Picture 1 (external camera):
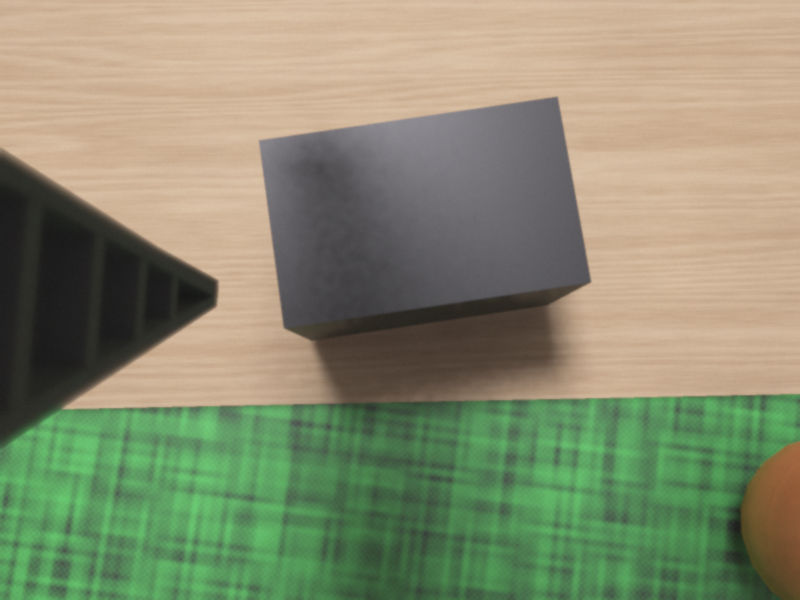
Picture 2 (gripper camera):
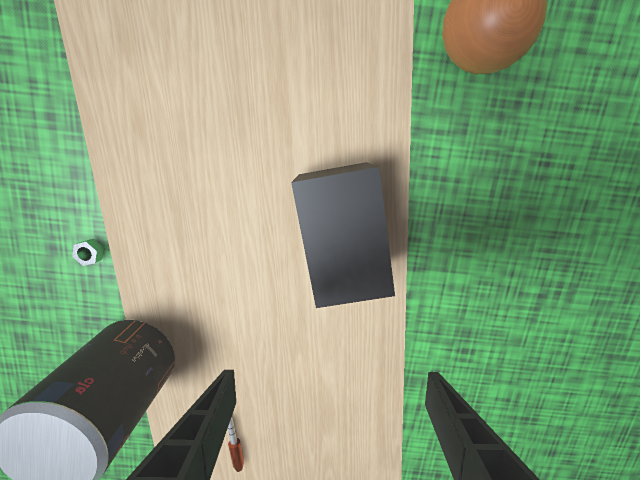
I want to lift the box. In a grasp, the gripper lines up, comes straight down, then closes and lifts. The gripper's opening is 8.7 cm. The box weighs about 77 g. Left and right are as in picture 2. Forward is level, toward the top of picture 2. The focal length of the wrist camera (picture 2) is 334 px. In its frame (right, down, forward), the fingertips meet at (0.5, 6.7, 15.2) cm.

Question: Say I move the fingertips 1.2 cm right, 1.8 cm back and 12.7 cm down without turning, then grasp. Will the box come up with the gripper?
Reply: No.

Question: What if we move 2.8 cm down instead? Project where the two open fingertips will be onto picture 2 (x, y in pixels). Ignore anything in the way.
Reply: (248, 349) and (410, 351)

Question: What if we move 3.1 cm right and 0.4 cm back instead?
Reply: (303, 394) and (494, 396)

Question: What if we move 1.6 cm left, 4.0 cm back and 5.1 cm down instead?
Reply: (234, 383) and (371, 385)

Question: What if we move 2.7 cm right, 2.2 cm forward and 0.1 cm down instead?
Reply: (294, 344) and (492, 346)
